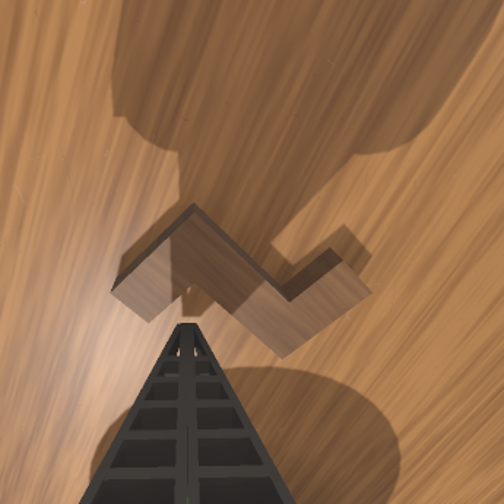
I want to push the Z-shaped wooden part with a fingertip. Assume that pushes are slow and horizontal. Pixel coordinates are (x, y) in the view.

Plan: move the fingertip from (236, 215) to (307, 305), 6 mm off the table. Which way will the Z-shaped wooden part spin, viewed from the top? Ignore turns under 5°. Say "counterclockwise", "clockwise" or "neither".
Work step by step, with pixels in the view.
In the view, it goes mostly down.
The center of mass is at (240, 284).
The push's line passes right of the center of mass.
Pushing down, right of the center of mass, turns it clockwise.
Answer: clockwise
